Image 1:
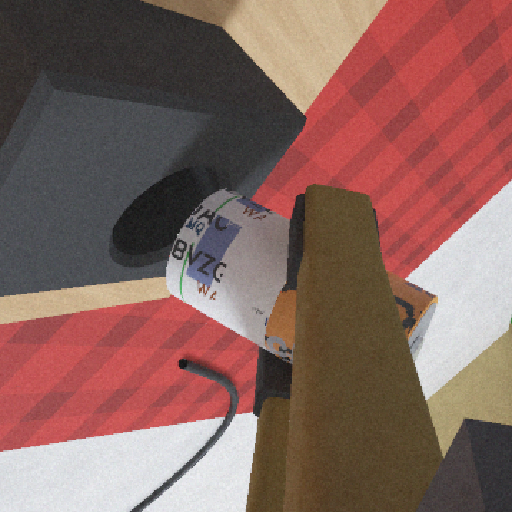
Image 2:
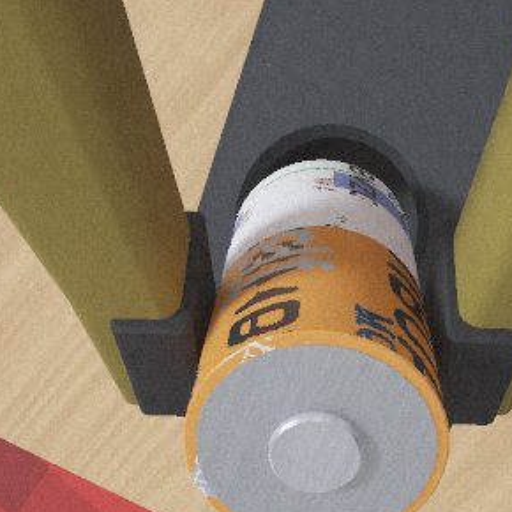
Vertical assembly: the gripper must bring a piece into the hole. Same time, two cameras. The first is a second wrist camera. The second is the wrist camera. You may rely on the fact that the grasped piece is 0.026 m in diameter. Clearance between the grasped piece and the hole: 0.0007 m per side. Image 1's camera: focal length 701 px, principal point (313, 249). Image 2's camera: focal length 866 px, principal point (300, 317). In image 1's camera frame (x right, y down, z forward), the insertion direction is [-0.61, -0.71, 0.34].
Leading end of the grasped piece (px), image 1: (203, 242)
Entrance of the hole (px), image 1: (172, 218)
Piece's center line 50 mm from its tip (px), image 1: (408, 355)
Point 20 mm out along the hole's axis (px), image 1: (224, 284)
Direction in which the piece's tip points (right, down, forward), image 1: [-0.85, -0.44, 0.29]
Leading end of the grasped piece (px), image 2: (321, 244)
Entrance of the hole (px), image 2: (329, 225)
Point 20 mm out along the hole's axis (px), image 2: (295, 240)
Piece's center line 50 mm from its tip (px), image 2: (315, 449)
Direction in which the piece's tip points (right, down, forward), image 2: [0.03, -0.47, 0.88]
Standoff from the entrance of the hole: 9 mm
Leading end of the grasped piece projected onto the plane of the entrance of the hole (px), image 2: (335, 237)
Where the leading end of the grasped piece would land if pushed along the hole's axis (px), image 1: (180, 213)

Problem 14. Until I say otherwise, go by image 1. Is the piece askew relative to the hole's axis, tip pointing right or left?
Left

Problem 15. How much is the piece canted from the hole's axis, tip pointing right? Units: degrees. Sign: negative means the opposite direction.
-21

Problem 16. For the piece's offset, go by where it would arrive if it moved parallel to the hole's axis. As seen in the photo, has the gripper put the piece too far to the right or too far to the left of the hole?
It has put it too far to the right.

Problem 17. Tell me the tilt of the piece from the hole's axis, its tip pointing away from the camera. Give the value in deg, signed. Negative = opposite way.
1

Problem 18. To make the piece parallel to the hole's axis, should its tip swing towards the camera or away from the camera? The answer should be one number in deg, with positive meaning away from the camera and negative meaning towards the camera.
-1
